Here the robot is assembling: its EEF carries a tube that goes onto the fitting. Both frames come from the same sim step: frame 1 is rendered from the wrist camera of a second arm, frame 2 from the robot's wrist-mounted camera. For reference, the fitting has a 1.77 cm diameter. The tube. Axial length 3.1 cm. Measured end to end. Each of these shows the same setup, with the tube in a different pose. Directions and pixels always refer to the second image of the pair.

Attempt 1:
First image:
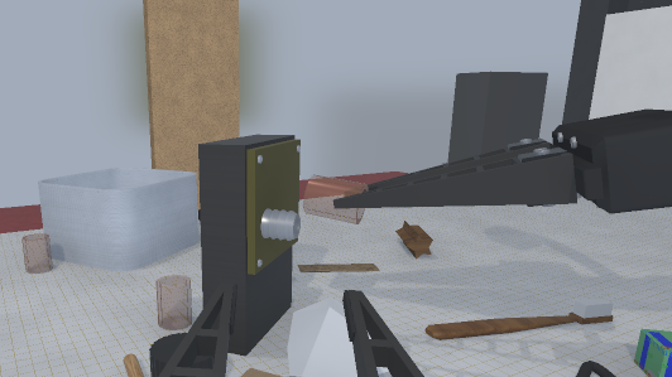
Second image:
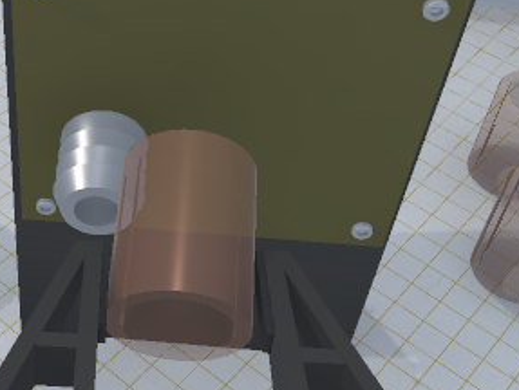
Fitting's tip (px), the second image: (96, 211)
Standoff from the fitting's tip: 2.5 mm

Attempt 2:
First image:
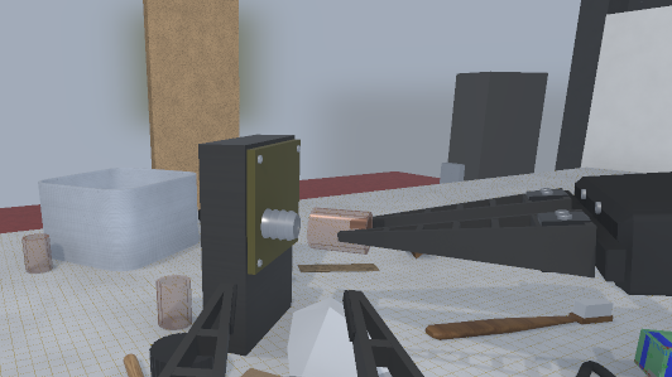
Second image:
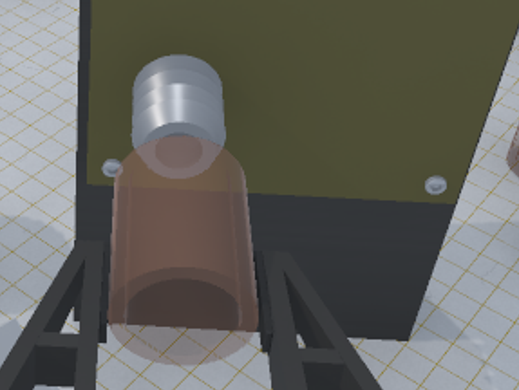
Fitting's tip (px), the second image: (178, 151)
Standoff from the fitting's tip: 9.4 mm

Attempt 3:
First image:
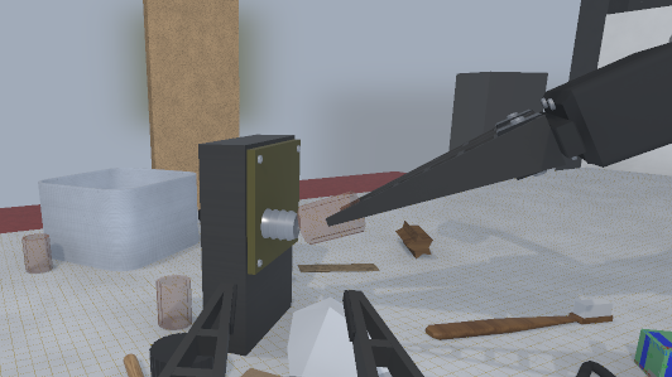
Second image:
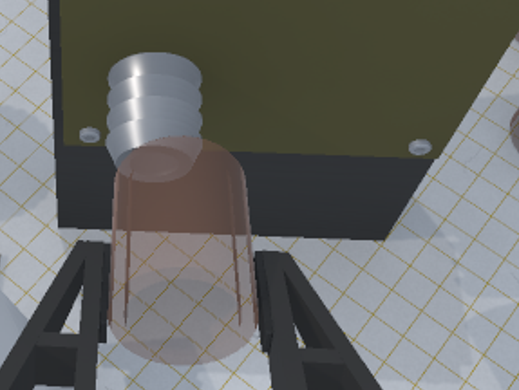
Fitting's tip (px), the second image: (153, 164)
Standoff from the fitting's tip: 4.0 mm

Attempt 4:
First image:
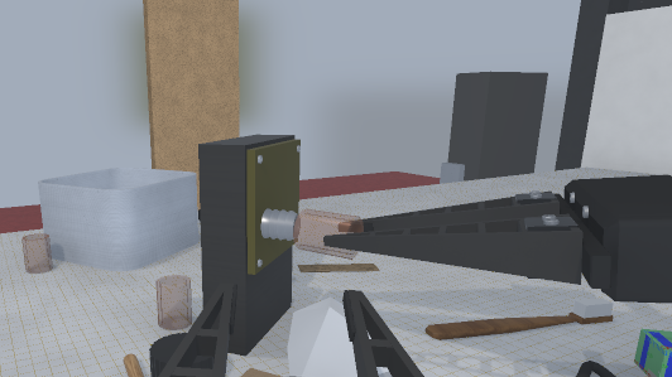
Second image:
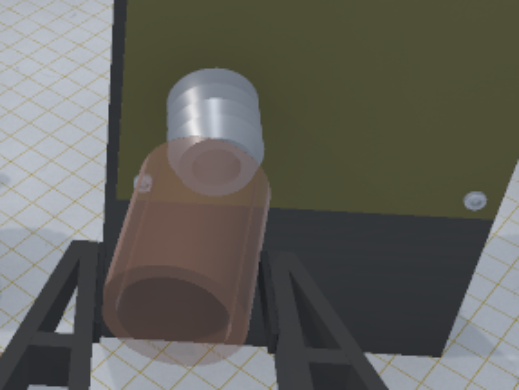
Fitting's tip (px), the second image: (216, 167)
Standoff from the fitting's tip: 4.4 mm

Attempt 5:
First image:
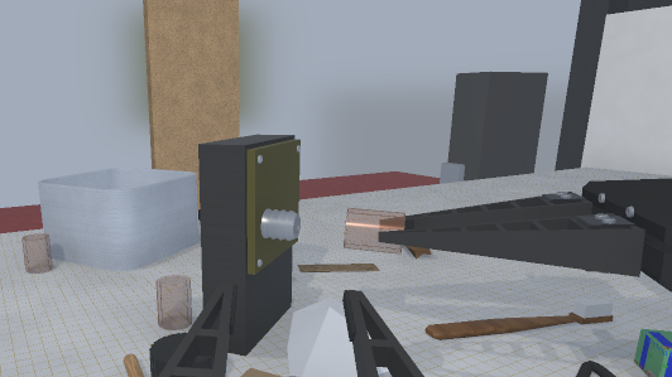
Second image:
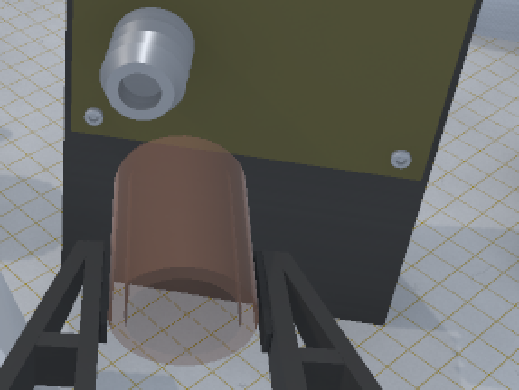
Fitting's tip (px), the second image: (139, 92)
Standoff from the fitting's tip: 25.6 mm
